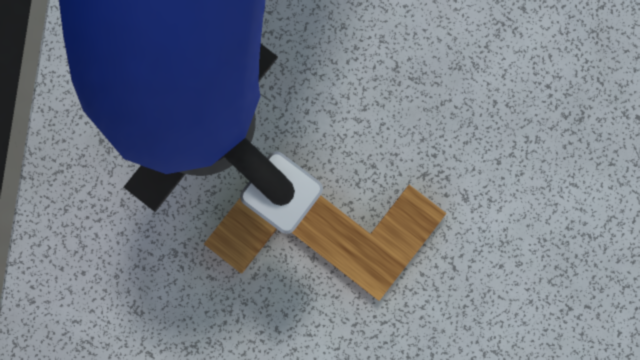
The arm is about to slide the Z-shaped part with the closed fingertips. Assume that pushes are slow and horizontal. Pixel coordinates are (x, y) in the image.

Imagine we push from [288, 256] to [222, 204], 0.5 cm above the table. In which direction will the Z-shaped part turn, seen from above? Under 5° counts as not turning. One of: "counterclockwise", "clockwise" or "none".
clockwise
